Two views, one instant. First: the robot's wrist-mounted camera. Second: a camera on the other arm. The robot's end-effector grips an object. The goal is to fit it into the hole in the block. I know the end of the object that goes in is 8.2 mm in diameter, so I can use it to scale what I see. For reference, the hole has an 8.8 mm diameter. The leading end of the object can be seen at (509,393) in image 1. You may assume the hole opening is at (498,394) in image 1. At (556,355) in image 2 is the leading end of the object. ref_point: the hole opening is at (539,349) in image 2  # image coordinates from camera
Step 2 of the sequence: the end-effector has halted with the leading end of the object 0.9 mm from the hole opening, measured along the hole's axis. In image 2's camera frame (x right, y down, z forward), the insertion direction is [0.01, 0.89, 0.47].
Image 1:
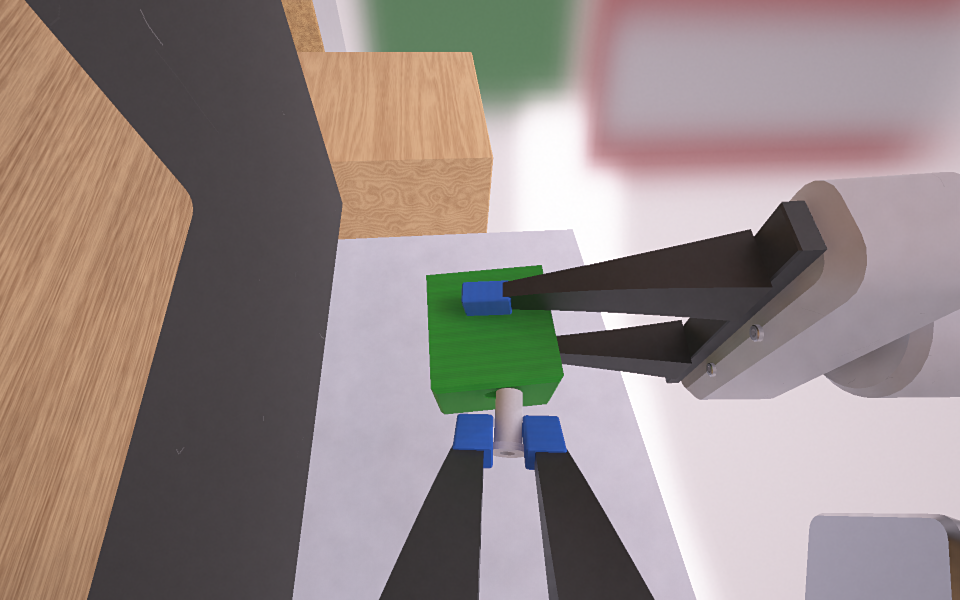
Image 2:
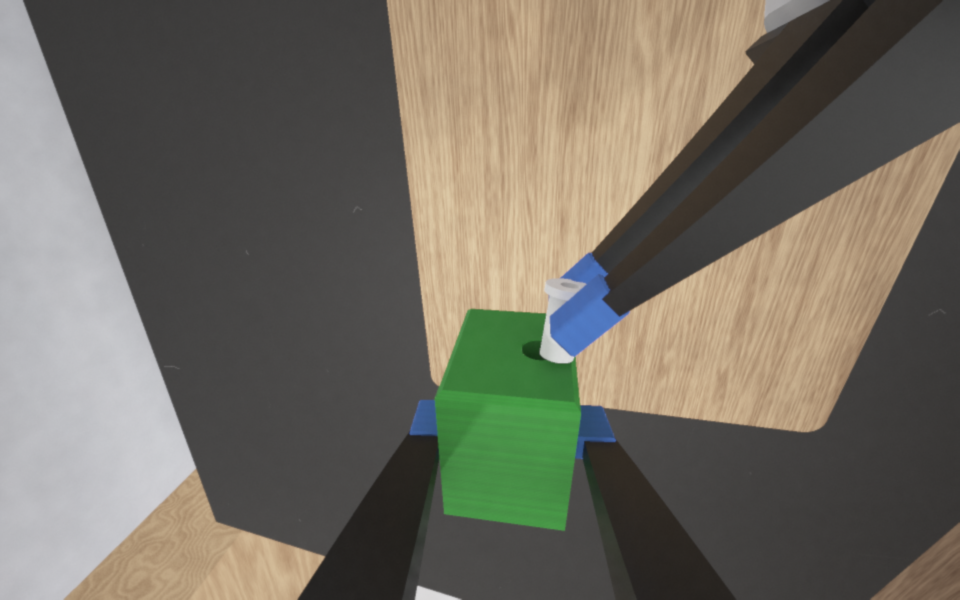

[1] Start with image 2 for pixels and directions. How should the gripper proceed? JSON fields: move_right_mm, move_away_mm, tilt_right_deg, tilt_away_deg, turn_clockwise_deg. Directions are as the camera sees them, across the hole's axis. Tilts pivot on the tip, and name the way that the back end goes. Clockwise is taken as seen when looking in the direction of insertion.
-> {"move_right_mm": -4.4, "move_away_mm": 3.1, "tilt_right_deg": -5, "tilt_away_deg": -10, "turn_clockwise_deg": 0}

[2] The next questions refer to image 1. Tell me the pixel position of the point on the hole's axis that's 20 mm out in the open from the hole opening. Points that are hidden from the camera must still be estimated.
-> (506,461)

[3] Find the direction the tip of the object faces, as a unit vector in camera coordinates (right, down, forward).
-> [0.07, -0.83, 0.55]

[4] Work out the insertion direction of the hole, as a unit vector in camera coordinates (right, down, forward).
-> [-0.10, -0.88, 0.47]

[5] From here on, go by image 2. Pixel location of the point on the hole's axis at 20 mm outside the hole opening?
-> (544,278)

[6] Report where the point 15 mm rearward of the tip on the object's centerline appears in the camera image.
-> (567,297)

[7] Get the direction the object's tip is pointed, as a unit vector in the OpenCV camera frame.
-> [-0.11, 0.94, 0.32]

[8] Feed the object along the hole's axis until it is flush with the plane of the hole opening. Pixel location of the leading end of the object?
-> (556,358)

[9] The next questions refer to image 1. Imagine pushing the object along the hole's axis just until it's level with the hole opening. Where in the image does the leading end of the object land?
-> (508,390)

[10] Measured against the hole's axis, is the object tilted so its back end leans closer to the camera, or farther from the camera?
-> closer
